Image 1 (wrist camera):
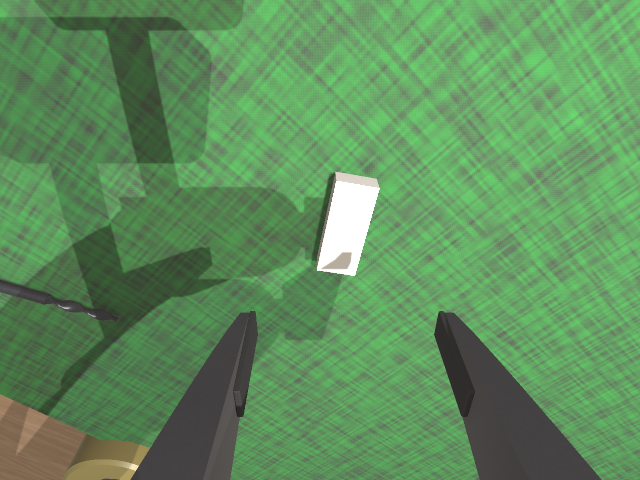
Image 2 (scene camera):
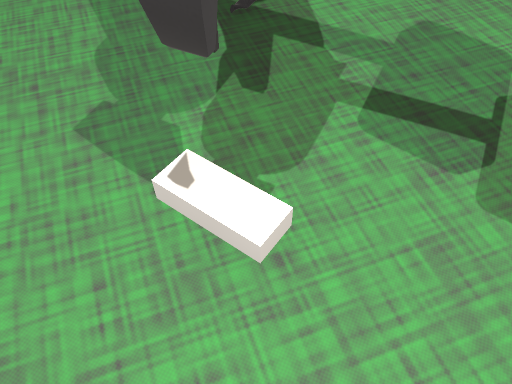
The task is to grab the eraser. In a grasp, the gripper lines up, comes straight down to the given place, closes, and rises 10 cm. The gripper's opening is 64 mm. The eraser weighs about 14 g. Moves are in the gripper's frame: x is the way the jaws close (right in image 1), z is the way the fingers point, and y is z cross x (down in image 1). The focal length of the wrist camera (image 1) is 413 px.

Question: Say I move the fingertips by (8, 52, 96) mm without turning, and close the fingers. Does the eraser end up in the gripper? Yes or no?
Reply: No

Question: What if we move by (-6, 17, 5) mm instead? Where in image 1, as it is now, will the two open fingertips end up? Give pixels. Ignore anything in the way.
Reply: (247, 346) and (411, 347)

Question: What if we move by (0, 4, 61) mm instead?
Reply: (273, 242) and (404, 242)

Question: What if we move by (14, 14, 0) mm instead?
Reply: (296, 350) and (467, 350)

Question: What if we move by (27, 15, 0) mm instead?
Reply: (332, 352) and (502, 352)
